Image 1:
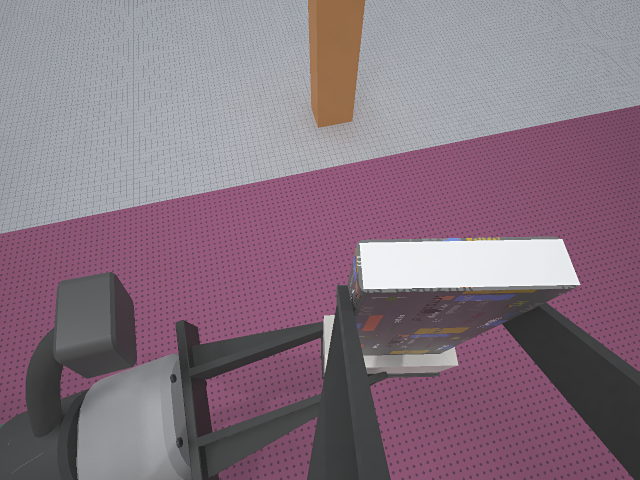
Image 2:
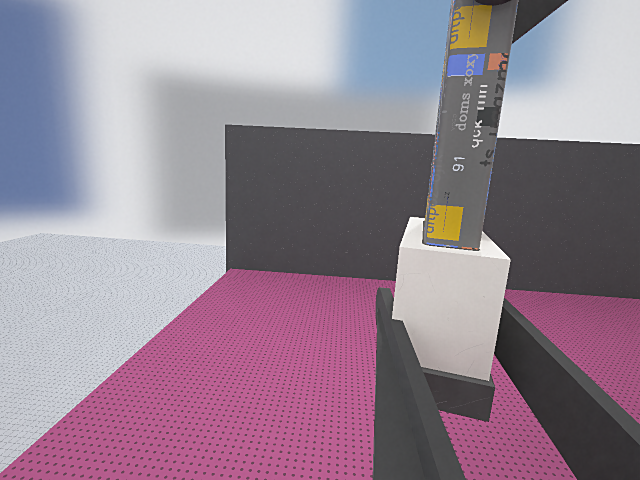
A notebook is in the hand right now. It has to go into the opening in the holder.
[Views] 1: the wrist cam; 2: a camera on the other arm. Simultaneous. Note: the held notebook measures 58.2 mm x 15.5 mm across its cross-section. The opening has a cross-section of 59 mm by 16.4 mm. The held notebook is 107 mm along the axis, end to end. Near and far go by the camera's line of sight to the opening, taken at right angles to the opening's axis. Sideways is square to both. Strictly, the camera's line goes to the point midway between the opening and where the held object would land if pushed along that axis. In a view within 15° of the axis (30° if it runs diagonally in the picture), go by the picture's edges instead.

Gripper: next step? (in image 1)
It's lined up and straight, so slide it straight in.
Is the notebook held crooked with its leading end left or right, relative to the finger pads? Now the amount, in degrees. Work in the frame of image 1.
0.1° right
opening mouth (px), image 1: (389, 339)
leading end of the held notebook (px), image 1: (389, 339)
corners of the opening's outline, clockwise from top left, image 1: (335, 325), (439, 323), (444, 353), (336, 356)
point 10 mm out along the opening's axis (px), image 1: (392, 335)
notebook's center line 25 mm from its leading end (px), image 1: (399, 329)
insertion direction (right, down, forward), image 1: [-0.01, 0.45, 0.89]
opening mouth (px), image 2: (445, 232)
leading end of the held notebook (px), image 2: (446, 231)
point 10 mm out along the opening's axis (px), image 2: (449, 205)
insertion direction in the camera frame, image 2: [-0.06, 0.98, 0.21]
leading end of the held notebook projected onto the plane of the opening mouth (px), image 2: (446, 231)
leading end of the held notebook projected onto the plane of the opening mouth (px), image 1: (389, 339)
